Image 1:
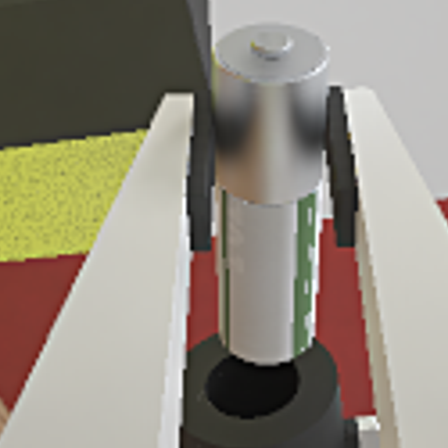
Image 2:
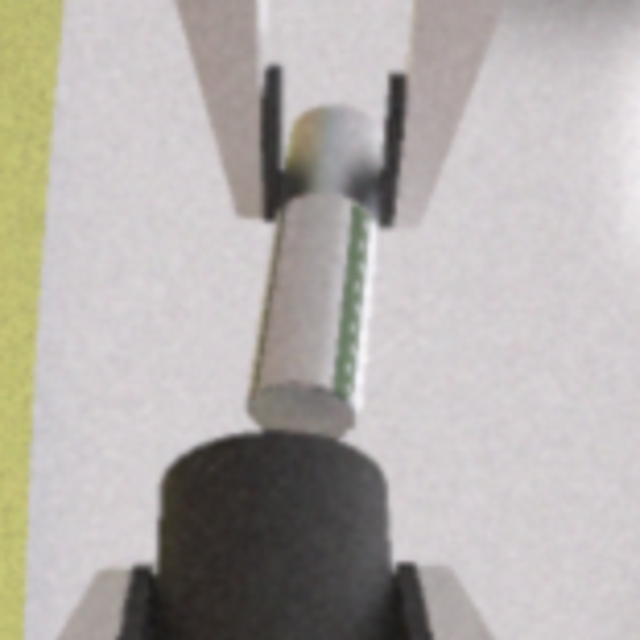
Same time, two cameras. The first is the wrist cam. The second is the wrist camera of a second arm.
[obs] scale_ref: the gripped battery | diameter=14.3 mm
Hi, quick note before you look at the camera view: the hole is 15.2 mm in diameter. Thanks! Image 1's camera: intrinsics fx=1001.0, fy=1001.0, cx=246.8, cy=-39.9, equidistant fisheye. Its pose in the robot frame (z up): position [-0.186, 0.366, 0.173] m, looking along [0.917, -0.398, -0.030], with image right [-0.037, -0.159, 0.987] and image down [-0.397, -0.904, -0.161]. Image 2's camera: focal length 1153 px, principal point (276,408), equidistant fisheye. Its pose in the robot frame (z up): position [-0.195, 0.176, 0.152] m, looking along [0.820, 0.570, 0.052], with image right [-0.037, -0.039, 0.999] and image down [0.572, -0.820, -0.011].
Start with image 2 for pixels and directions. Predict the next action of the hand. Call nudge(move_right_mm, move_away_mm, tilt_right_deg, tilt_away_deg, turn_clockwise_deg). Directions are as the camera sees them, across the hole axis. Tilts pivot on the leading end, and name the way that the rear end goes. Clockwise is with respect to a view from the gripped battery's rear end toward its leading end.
nudge(-3.6, -0.3, -7, 2, 0)
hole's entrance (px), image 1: (252,382)
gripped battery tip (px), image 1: (266,330)
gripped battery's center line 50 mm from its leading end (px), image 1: (270,49)
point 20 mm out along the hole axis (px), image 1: (235,293)
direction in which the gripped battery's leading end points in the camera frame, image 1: [0.00, 0.90, 0.44]
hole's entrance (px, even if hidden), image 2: (273,493)
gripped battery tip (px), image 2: (301,415)
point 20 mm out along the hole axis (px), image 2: (272,359)
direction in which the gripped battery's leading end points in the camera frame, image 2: [-0.12, 0.84, -0.53]
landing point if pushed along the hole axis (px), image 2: (303,494)
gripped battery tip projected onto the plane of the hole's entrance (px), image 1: (275,379)
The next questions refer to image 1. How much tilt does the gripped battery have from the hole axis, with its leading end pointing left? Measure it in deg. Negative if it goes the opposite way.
7
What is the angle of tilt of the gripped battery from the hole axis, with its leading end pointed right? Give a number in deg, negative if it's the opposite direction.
-7
